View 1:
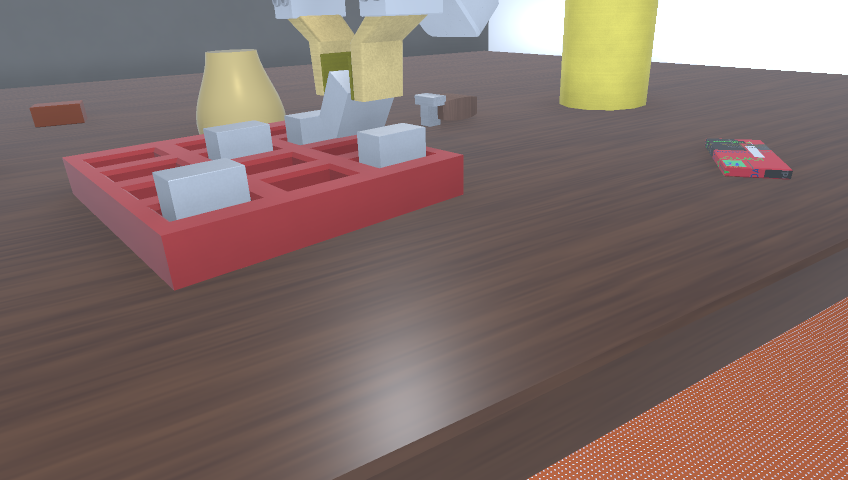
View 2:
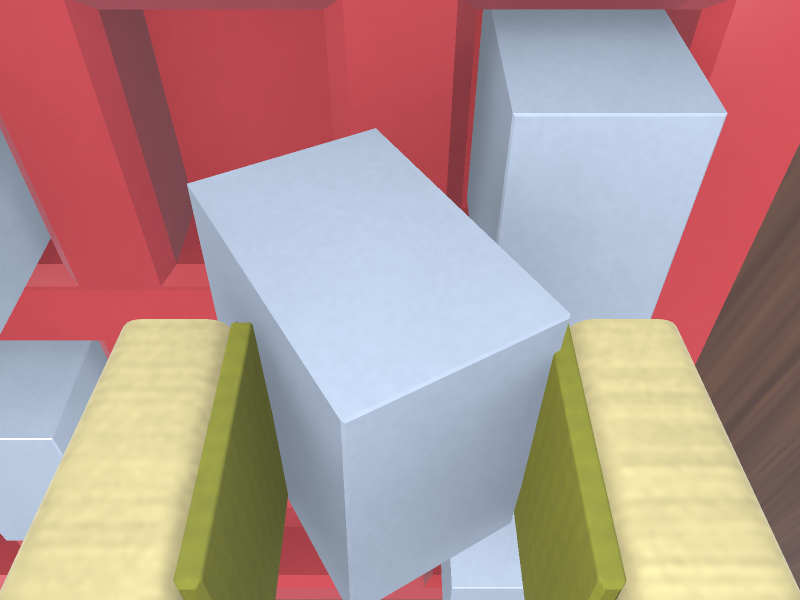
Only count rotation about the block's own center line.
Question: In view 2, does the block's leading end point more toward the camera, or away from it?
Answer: away
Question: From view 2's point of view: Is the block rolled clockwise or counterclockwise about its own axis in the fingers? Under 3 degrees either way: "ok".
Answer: ok
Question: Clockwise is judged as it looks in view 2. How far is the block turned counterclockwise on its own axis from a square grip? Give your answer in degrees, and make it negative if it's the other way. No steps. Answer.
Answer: -2
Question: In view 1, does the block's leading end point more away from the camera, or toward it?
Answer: away
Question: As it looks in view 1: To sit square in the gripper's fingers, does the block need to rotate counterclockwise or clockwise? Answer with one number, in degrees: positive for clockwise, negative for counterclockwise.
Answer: -2
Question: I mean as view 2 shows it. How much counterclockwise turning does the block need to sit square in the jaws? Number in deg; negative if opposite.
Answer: 2
